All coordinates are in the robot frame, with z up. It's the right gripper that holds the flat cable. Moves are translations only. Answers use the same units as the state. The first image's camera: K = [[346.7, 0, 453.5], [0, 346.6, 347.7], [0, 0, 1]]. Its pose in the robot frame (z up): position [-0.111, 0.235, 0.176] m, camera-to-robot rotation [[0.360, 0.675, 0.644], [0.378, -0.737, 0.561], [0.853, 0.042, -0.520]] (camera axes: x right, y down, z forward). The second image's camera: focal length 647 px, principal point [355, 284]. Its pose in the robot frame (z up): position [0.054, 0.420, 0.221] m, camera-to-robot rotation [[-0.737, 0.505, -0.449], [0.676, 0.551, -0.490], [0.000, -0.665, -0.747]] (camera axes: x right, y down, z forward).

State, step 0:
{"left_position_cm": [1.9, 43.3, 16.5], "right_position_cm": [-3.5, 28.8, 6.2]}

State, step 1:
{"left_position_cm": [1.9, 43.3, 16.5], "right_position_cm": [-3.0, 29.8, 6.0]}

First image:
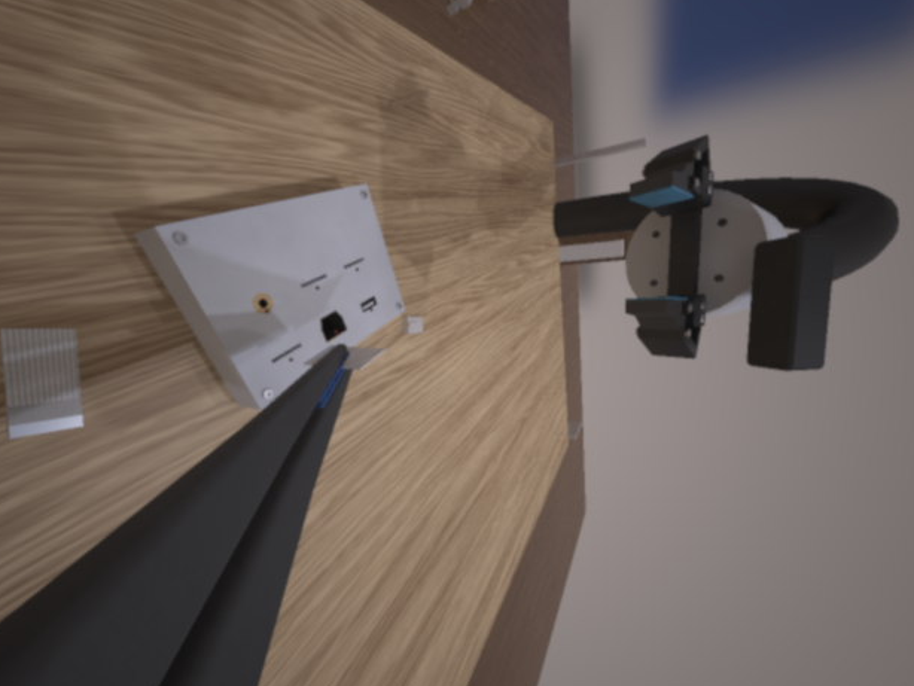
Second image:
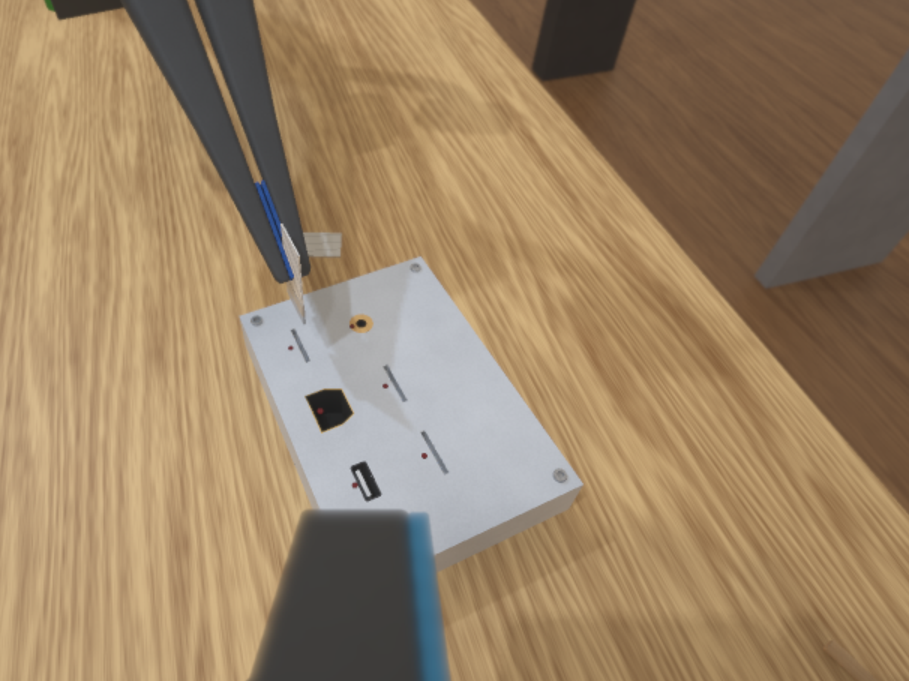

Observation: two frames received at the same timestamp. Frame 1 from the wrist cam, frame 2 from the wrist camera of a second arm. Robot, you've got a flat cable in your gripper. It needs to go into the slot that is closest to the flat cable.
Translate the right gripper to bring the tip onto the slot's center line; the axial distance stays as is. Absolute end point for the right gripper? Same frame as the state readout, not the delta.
[-3.0, 29.8, 6.0]
